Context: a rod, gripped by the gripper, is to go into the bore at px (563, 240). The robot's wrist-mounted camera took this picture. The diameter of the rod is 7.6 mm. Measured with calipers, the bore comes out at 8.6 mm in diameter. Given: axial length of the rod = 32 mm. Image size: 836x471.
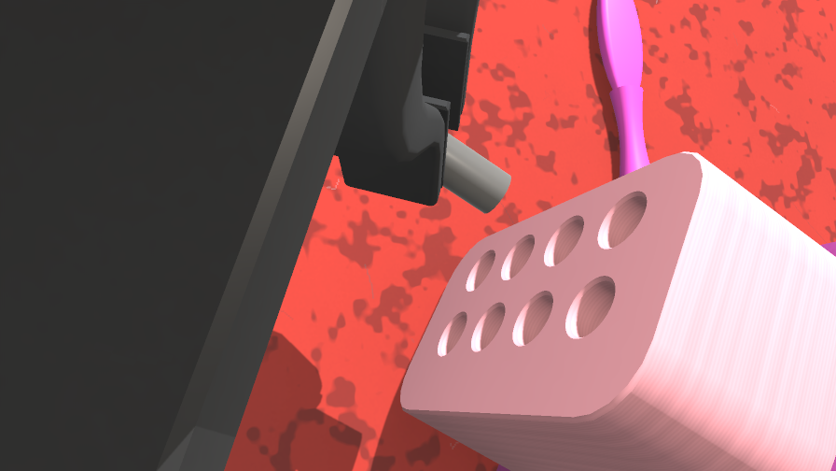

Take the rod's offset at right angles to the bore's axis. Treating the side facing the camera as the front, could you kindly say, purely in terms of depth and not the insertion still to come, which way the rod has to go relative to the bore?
Toward the front
